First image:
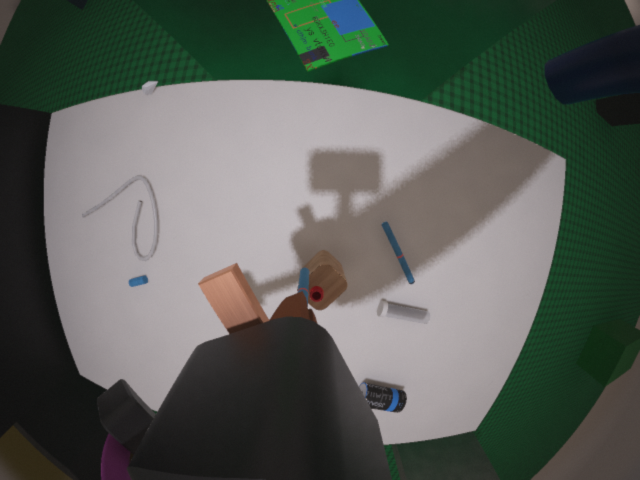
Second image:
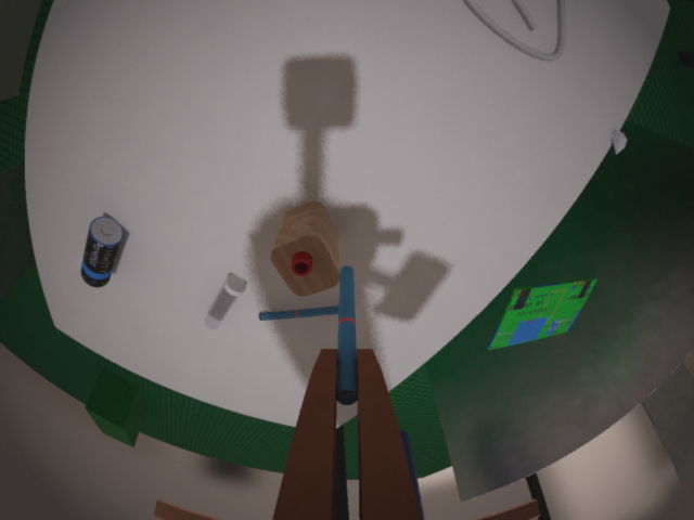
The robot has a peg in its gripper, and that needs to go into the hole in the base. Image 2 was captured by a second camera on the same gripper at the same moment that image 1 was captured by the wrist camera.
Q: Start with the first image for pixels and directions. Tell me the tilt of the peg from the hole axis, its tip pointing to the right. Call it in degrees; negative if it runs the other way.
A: -1
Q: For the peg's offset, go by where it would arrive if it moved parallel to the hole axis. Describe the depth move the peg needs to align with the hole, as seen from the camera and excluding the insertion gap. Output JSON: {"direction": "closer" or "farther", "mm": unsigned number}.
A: {"direction": "farther", "mm": 22}
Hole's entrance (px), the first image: x=316, y=295
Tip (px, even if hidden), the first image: x=304, y=271
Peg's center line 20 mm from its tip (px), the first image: x=303, y=281
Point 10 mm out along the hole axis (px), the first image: x=316, y=300
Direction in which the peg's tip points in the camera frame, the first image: [-0.02, -0.25, 0.97]
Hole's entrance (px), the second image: x=301, y=268
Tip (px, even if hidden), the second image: x=347, y=270
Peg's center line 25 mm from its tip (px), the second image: x=347, y=301
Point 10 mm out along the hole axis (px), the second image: x=299, y=279
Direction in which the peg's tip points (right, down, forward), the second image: [0.00, -0.55, 0.83]
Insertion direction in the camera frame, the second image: [-0.06, -0.56, 0.83]
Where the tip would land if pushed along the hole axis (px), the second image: x=346, y=267
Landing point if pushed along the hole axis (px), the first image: x=304, y=270
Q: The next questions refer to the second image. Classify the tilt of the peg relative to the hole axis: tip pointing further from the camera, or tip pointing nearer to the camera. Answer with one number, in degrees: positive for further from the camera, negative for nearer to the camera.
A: 0
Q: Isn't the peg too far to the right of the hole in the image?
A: Yes
